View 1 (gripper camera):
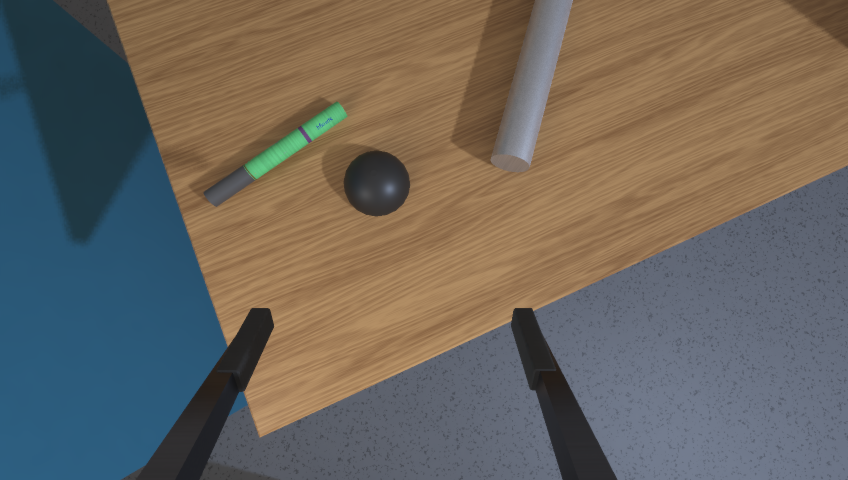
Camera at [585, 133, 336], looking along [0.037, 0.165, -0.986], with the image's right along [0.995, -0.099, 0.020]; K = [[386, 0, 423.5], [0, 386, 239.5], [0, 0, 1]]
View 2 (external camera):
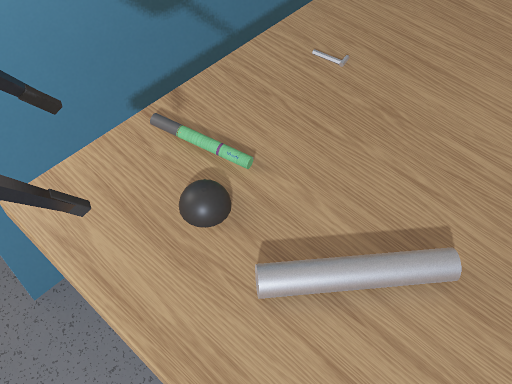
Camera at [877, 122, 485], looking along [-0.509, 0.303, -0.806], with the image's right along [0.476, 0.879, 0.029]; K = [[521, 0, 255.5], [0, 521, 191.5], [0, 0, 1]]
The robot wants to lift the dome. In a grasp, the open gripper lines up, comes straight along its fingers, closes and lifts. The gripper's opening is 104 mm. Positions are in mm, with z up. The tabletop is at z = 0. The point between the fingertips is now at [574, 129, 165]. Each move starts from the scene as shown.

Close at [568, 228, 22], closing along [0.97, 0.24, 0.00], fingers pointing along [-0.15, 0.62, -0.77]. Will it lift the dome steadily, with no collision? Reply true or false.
false

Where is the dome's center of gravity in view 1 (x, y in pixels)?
[375, 180]

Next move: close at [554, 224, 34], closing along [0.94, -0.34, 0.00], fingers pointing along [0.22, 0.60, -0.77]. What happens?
The fingers miss it, and close on air.
